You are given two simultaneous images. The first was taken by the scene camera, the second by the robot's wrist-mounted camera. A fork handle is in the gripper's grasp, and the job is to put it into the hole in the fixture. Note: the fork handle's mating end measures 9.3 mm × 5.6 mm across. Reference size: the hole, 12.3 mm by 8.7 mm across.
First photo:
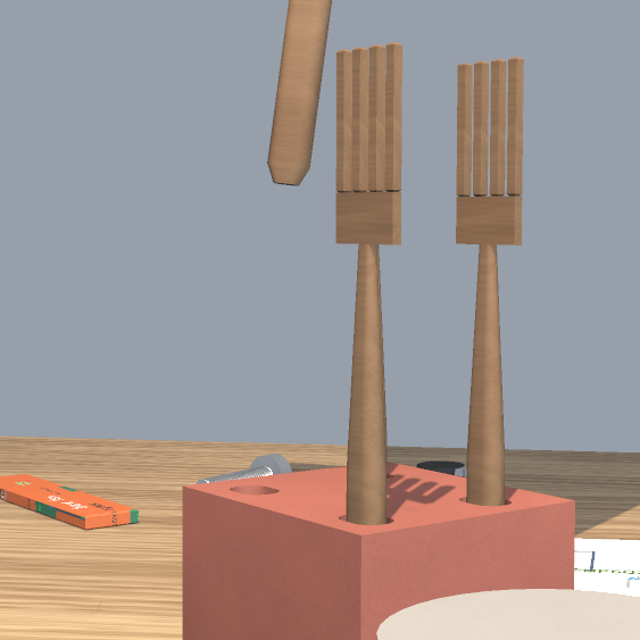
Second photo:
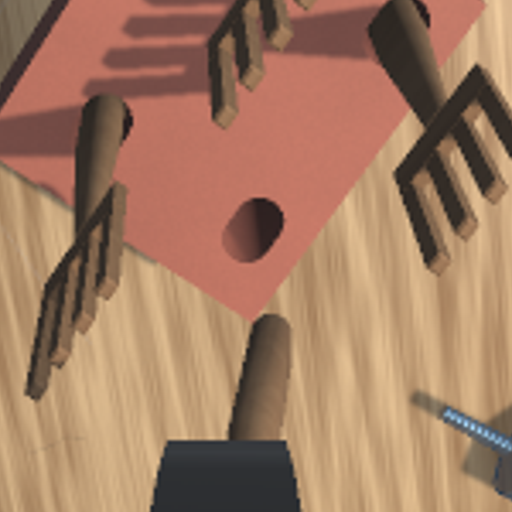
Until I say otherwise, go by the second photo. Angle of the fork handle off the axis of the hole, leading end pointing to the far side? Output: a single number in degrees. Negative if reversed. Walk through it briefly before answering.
Leading end at (272, 338)
30 mm back along its center line: (259, 409)
If it were straight, that would be at (284, 432)
The difference has a component of 24.2 px to the near side
At about 7.45 px/mm, that's 24.2 / 7.45 = 3.2 mm
Its back end leans asin(3.2 / 30) = 6° that way, so its leading end points to the far side
Answer: 6

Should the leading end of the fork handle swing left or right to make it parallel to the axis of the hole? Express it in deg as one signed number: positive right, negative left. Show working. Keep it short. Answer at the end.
Leading end at (272, 338)
30 mm back along its center line: (259, 409)
If it were straight, that would be at (284, 432)
The difference has a component of 22.0 px left
At about 8.2 px/mm, that's 22.0 / 8.2 = 2.7 mm
Its back end leans asin(2.7 / 30) = 5° that way, so its leading end points right
Answer: -5

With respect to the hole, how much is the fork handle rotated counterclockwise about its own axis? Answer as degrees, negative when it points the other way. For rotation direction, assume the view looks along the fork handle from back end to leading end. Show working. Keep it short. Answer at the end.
Across its leading end, its midline runs from (260, 338) to (285, 338)
Matched to the hole, that would run from (262, 331) to (282, 345)
So it's rolled about 36° counterclockwise
Answer: 36

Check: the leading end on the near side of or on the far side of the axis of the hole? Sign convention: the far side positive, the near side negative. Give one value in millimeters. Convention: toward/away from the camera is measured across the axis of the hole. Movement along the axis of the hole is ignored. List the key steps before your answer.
The second photo: leading end at (272, 338), hole at (253, 230)
The first photo: leading end at (286, 184), hole at (254, 490)
Let g be the gap along the axis, d the offset away from the second photo's camera, and s the offset to the right in the second photo
s ≈ 1.1 mm
In the second photo it looks 14.7 mm out along the axis: 0.33 g + 0.95 d - 0.01 s = 14.7
In the first photo it looks 64.7 mm out along the axis: 0.98 g + 0.05 d - 0.17 s = 64.7
Solving: g = 66.6 mm, d = -7.7 mm
Answer: -7.7
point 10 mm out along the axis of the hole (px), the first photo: (254, 444)
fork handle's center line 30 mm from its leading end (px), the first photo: (304, 45)
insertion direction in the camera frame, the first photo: [-0.01, 1.00, 0.06]
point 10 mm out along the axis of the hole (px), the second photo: (255, 250)
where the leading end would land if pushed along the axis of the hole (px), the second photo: (254, 189)
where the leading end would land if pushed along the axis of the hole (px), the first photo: (285, 492)

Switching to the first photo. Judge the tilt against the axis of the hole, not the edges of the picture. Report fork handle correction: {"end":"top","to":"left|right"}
{"end":"top","to":"left"}
